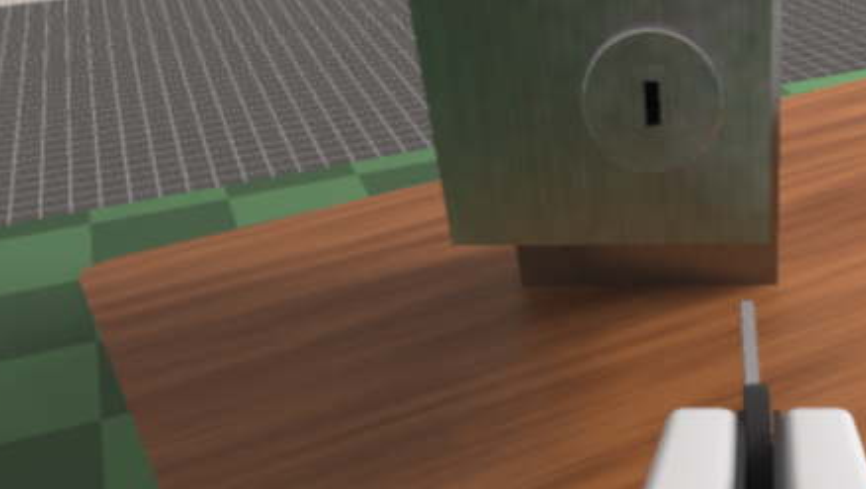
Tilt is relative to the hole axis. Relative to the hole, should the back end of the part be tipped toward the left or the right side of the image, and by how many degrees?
Toward the left side, 2 degrees
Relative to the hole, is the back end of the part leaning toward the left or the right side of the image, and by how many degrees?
Toward the right side, 2 degrees
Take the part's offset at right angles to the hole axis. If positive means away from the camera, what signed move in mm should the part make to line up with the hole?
-22.1 mm
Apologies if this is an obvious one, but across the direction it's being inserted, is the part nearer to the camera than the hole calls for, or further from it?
further
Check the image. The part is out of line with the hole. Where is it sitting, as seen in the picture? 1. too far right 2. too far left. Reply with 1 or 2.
1
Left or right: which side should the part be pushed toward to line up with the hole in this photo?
left
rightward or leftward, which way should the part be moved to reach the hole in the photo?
leftward
